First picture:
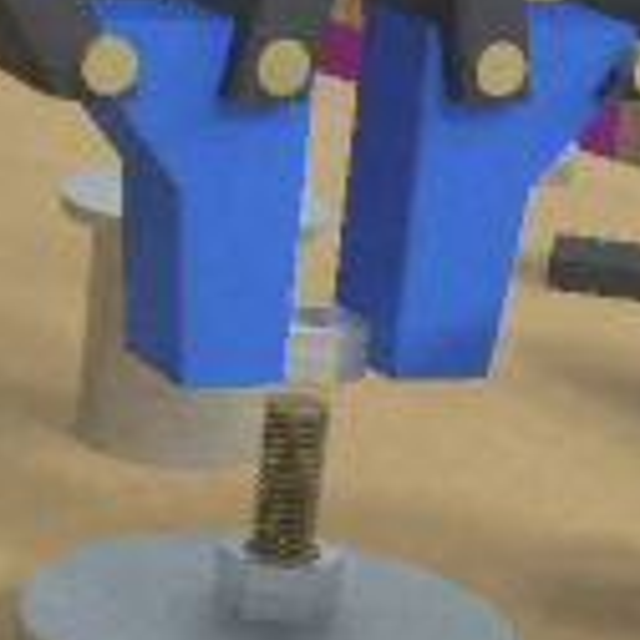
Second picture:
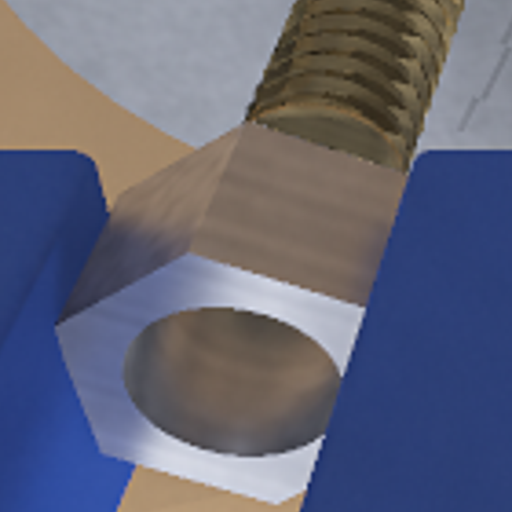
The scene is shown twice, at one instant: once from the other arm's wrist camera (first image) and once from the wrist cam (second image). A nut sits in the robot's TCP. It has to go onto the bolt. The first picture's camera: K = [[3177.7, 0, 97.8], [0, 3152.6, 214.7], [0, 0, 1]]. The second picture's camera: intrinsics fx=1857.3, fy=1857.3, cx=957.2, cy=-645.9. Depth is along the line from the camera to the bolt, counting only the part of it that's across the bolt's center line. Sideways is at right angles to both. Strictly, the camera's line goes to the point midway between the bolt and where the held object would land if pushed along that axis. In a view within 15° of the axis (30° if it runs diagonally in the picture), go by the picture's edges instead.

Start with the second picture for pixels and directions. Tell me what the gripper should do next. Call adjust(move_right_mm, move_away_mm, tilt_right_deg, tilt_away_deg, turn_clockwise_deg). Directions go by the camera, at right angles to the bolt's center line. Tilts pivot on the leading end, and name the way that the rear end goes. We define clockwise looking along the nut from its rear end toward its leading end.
adjust(0.0, -0.1, 0, 0, 0)
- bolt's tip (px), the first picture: [297, 401]
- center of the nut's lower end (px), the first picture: [300, 373]
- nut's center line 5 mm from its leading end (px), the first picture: [306, 317]
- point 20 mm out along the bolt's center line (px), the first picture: [321, 176]
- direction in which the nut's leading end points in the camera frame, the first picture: [-0.09, 0.97, 0.23]
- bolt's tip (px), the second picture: [315, 173]
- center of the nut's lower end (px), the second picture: [289, 240]
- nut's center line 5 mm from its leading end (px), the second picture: [235, 380]
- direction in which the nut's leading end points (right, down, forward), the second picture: [0.00, -0.41, 0.91]
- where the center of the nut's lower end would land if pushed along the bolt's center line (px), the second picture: [314, 174]
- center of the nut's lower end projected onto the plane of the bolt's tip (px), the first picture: [297, 401]
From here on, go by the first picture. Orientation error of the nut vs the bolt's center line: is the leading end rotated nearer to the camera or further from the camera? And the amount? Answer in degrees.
0°
